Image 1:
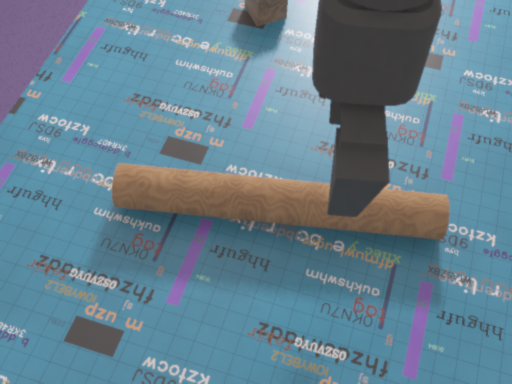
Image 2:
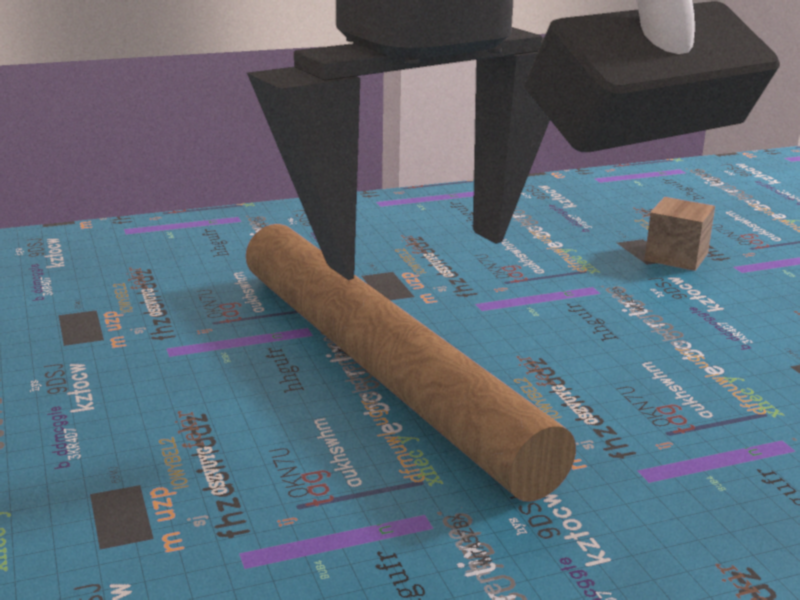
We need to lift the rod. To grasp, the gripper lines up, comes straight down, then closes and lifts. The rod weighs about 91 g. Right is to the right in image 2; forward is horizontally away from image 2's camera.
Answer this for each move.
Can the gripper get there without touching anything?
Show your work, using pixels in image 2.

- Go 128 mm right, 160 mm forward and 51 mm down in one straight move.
Path of the gripper's tip: (416, 255) to (649, 229)
Height above the table: 69 mm to 18 mm
After 176 mm, a finger hits the cube at (657, 214).
Answer: No
